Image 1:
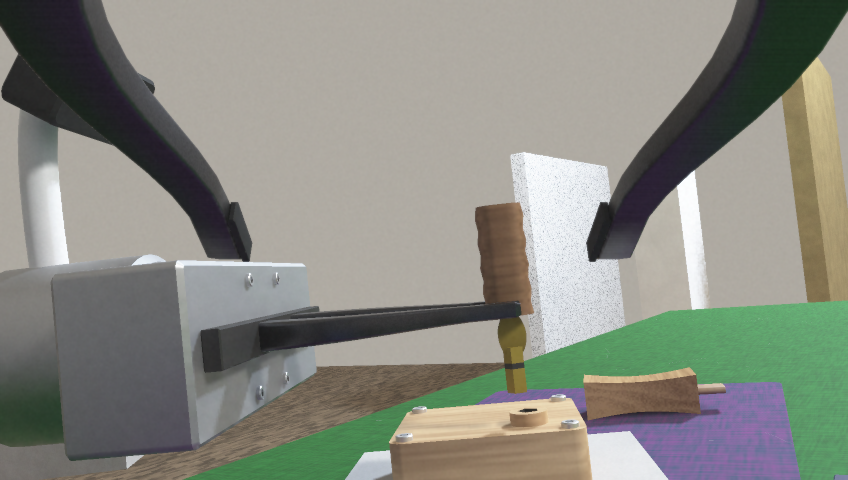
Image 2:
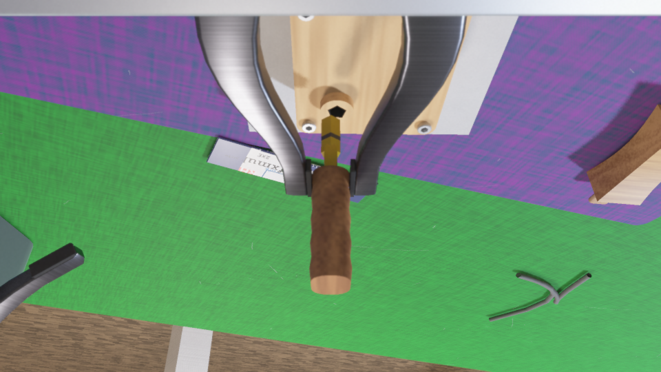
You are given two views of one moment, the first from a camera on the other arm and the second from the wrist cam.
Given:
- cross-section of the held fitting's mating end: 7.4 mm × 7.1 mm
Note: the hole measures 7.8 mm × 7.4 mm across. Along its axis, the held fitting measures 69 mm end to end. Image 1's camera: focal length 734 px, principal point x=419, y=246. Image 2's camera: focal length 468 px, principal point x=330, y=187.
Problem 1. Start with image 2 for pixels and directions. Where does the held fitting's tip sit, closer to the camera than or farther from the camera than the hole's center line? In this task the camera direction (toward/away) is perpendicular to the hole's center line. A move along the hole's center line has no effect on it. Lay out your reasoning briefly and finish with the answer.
Image 2: tip at x=330, y=121, hole at x=336, y=112
Image 1: tip at x=518, y=391, hole at x=528, y=410
Let g be the gap along the axis, d the offset away from image 2's camera, and s the offset to the right in image 2
s ≈ -2.5 mm
In image 2 it looks 3.5 mm out along the axis: 0.74 g + 0.67 d + 0.01 s = 3.5
In image 1 it looks -2.8 mm across the axis (right is positive): 1.0 d - 0.05 s = -2.8
Solving: g = 7.4 mm, d = -2.9 mm
Answer: Closer
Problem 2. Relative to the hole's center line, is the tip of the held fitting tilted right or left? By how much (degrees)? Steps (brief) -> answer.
Tip at x=330, y=121
50 mm back along its center line: x=330, y=233
If it were straight, that would be at x=330, y=233
The difference has a component of 0.0 px left
At about 2.94 px/mm, that's 0.0 / 2.94 = 0.0 mm
Its tail end leans asin(0.0 / 50) = 0° that way
Answer: 0 degrees
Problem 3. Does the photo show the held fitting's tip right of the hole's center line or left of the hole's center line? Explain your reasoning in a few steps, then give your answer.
Tip at x=330, y=121, hole at x=336, y=112
Gap along the axis ≈ 7.5 mm
Pushed straight in, it lands at x=330, y=107
Its miss has a component of 6.1 px left
Scale that way ≈ 2.44 px/mm
Offset = 6.1 / 2.44 = 2.5 mm
Answer: Left
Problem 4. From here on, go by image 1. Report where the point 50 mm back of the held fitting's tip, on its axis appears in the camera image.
x=503, y=255
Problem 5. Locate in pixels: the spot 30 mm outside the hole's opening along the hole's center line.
x=519, y=329
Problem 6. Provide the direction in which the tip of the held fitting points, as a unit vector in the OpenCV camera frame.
[0.11, 0.99, -0.04]
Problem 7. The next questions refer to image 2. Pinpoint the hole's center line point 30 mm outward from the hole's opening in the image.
x=337, y=171
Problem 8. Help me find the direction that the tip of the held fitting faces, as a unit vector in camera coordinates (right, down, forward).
[0.00, -0.84, 0.55]
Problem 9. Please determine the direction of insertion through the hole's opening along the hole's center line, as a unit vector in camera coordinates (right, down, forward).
[0.00, -0.84, 0.54]
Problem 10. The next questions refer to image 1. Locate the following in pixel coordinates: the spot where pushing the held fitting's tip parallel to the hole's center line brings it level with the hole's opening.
x=520, y=412
